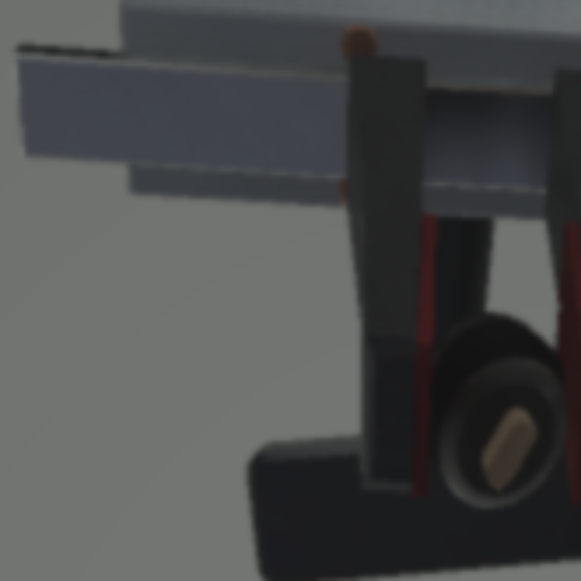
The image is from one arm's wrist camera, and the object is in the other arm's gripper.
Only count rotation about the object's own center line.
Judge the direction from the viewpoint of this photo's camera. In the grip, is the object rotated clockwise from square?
Yes

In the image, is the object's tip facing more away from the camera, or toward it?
Toward
